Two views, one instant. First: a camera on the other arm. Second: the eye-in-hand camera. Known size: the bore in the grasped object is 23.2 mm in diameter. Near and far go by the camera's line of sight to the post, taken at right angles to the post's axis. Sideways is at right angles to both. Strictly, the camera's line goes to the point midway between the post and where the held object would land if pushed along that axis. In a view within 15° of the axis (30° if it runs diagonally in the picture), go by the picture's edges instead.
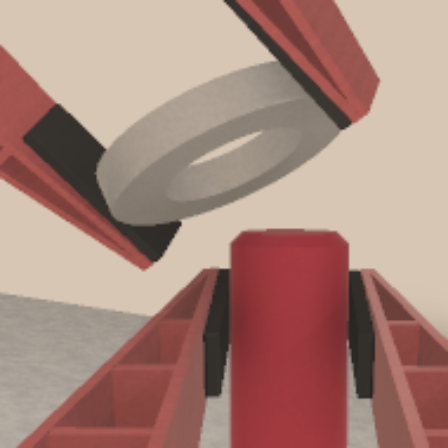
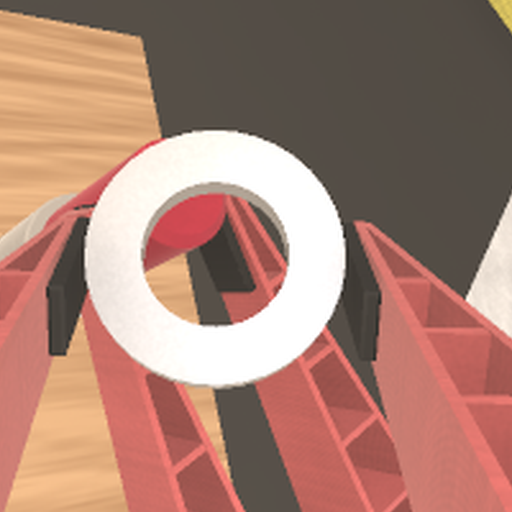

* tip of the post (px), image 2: [182, 189]
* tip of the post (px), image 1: [289, 231]
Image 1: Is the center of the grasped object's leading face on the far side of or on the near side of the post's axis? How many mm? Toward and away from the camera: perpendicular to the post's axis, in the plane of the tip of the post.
near side, 12.8 mm
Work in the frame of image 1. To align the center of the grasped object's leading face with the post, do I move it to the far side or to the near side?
far side
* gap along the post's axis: 11.0 mm
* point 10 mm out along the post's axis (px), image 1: [290, 173]
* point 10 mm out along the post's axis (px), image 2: [210, 172]
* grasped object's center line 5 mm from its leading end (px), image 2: [215, 254]
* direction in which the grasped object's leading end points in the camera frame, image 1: [0.42, 0.89, -0.19]
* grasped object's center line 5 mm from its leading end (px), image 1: [221, 138]
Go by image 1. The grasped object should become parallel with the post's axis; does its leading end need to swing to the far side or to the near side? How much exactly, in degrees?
far side, 17 degrees
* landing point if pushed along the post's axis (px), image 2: [183, 276]
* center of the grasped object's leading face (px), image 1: [234, 165]
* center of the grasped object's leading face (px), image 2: [215, 261]
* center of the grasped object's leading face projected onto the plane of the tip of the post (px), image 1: [234, 236]
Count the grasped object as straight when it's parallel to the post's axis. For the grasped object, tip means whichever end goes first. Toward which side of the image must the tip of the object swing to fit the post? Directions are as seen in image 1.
Left
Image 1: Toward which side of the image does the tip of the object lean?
Right
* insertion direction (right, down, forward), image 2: [-0.52, 0.27, 0.81]
